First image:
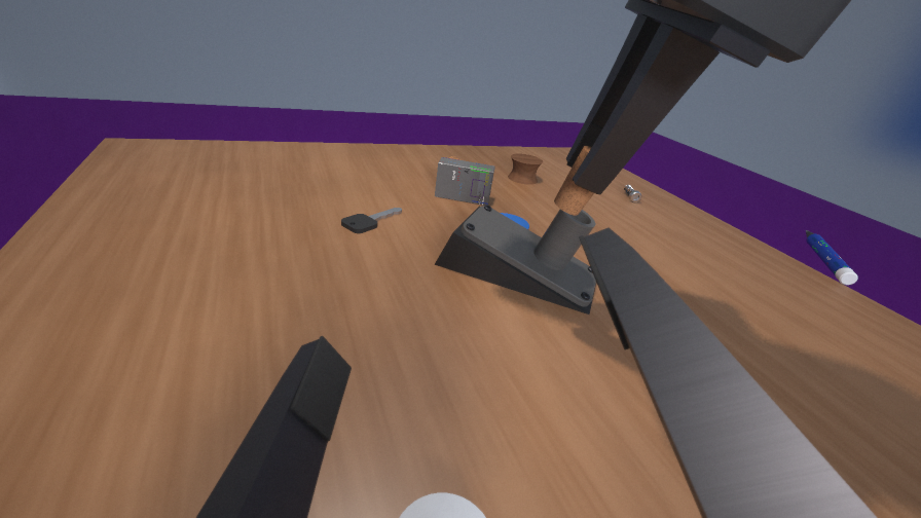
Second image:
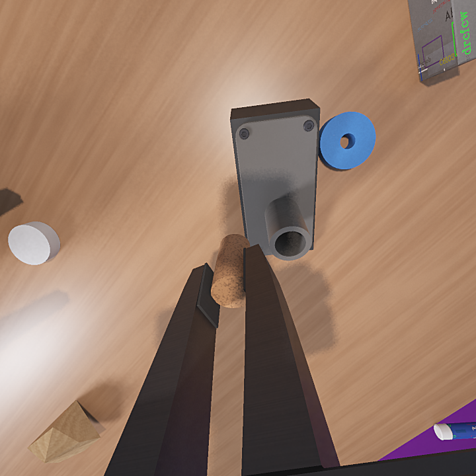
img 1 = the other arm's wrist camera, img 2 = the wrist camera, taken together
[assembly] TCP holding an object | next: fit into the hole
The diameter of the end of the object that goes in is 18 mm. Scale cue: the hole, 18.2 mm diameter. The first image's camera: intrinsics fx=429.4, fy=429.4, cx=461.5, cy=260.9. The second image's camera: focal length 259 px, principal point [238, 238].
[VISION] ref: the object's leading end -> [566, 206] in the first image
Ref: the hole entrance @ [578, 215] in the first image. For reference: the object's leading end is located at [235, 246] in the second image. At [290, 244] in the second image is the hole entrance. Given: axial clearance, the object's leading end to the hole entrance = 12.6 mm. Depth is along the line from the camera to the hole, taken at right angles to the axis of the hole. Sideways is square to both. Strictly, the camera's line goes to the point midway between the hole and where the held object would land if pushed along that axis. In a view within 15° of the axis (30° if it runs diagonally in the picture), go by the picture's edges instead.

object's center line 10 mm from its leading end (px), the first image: [575, 192]
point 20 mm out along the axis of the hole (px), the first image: [596, 189]
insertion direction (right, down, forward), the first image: [-0.39, 0.74, 0.56]
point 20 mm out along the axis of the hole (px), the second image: [296, 266]
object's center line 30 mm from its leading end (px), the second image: [233, 286]
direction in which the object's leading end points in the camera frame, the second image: [0.01, -0.56, 0.83]
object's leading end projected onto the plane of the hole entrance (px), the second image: [235, 233]
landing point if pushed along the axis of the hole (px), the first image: [555, 223]

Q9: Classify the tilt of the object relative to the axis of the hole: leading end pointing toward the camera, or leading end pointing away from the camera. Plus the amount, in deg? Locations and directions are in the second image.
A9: 0.0 degrees

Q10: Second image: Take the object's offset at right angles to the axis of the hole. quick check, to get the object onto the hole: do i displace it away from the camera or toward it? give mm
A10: away from the camera, 12 mm

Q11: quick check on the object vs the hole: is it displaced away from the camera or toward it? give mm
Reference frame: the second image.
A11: toward the camera, 12 mm
